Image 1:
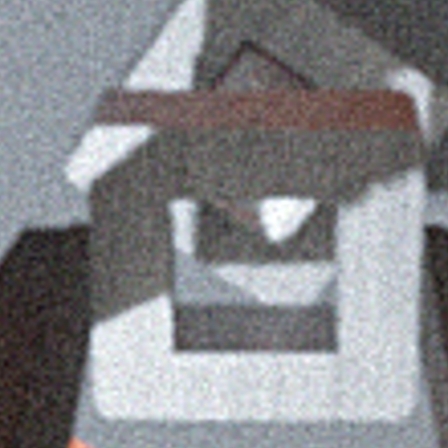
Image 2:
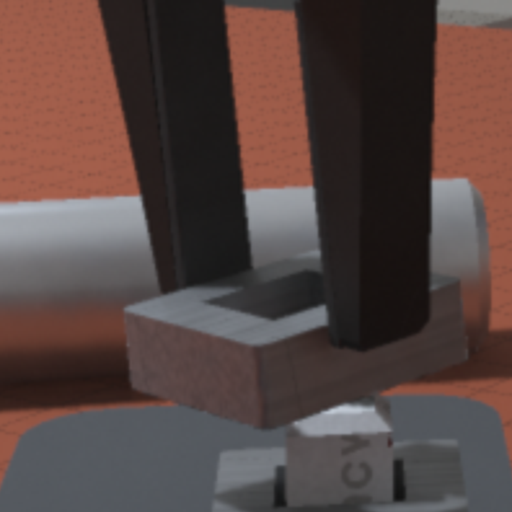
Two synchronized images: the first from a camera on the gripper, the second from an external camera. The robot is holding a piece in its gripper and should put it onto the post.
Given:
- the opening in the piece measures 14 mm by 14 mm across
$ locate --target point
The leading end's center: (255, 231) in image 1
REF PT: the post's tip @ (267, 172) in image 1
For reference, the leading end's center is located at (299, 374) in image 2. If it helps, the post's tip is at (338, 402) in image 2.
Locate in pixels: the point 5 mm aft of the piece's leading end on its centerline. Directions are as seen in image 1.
(255, 258)
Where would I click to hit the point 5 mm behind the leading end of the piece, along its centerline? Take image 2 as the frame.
(294, 328)
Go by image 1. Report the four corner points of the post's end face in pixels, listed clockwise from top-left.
(257, 113), (329, 161), (277, 229), (205, 182)
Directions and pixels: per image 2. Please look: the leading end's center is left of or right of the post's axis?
left
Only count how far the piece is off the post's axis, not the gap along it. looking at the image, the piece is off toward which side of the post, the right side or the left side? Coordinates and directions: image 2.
the left side
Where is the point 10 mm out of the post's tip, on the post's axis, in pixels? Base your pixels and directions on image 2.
(336, 309)
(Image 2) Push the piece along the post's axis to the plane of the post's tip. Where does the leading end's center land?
(300, 408)
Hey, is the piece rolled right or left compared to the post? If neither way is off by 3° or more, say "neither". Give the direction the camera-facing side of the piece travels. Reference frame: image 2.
right
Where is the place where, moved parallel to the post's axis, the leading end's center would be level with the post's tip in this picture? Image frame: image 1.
(254, 216)
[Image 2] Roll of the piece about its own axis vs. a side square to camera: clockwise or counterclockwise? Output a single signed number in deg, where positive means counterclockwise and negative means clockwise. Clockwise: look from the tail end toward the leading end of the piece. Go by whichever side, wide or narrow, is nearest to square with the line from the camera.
33
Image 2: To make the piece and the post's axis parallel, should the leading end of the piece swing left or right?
left
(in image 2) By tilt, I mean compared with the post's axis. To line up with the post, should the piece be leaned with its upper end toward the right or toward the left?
Its upper end should be leaned toward the right.
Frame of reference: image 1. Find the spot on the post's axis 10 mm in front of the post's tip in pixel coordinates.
(273, 214)
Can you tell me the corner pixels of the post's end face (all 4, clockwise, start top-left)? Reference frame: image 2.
(302, 393), (373, 390), (375, 411), (301, 414)
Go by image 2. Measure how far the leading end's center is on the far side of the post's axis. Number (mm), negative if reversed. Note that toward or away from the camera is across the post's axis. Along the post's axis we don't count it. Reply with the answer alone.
-1.4
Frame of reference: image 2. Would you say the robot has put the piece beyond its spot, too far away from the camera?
No
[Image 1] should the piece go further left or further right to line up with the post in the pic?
further right
